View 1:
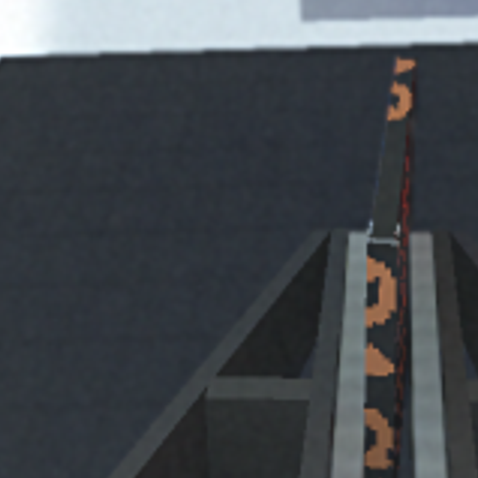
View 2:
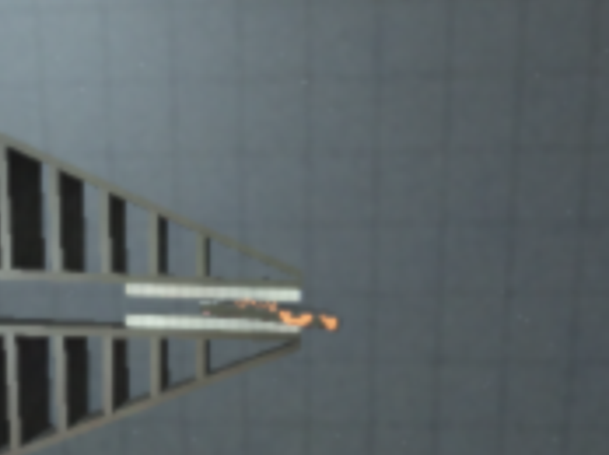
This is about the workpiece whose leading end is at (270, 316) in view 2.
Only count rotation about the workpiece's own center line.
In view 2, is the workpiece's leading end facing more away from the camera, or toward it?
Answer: Toward
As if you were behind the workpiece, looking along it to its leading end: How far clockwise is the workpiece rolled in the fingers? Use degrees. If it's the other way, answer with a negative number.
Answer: -5
